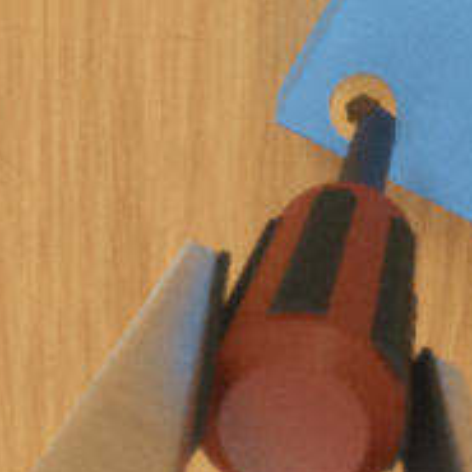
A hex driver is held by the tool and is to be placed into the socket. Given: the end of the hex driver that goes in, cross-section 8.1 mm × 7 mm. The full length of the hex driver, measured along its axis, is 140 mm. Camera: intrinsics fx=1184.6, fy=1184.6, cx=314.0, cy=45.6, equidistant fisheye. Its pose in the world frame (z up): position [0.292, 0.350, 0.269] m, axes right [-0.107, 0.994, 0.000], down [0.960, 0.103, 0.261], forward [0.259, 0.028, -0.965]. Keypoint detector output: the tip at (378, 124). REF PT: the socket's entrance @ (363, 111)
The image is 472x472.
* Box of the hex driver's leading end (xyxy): [362, 108, 393, 139]
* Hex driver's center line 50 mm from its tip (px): (361, 185)
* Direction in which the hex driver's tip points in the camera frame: [0.11, -0.14, 0.98]
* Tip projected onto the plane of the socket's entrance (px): (375, 108)
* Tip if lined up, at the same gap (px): (365, 127)
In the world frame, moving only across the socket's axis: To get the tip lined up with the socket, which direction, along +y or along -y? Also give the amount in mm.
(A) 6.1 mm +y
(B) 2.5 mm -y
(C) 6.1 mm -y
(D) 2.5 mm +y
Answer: B
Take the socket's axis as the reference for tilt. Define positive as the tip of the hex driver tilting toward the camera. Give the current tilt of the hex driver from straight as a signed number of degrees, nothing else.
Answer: -8
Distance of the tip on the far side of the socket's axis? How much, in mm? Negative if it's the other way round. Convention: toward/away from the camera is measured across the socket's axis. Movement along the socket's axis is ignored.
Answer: -0.3
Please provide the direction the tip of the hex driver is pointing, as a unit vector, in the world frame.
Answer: [0.11, 0.12, -0.99]
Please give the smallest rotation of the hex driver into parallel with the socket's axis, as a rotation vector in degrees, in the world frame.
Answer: [-7, 7, 0]
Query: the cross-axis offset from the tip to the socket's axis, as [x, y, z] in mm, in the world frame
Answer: [1.0, -2.5, 0.0]
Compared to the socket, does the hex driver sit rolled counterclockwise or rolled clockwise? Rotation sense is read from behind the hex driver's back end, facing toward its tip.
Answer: Clockwise
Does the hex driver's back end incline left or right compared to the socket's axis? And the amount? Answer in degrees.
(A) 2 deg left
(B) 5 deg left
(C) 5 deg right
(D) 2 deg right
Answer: B
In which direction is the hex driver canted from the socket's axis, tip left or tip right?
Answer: Right
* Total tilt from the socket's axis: 9 deg
